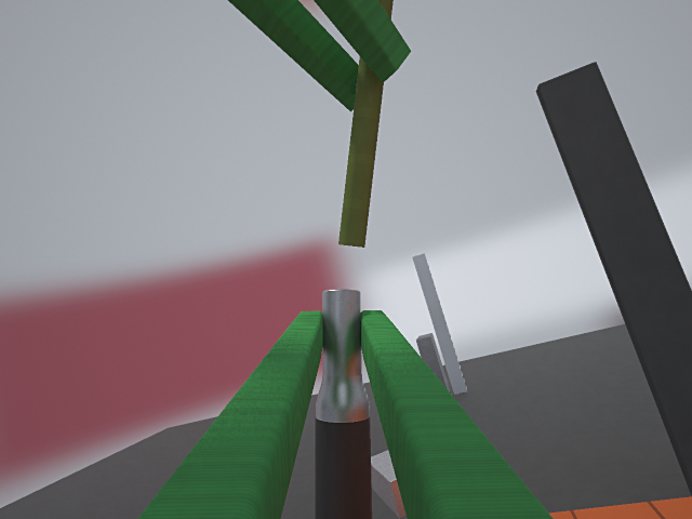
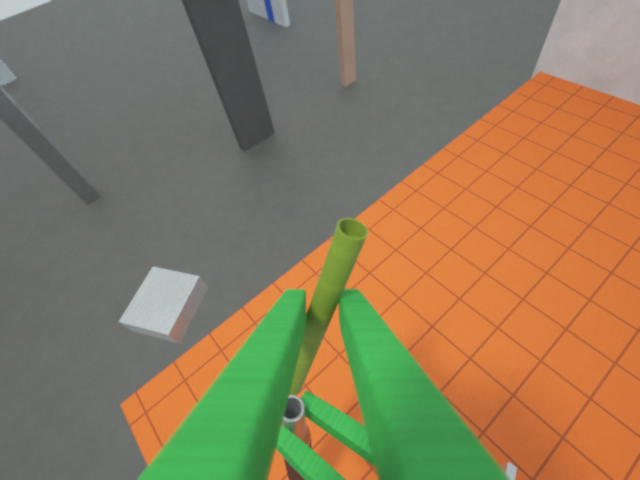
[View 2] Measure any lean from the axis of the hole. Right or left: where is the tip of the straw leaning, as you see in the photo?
left
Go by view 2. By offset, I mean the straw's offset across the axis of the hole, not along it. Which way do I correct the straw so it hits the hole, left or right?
left
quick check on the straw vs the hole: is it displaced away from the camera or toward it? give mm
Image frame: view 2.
away from the camera, 3.8 mm
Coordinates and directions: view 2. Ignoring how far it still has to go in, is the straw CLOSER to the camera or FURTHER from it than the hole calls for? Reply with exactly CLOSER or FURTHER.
FURTHER
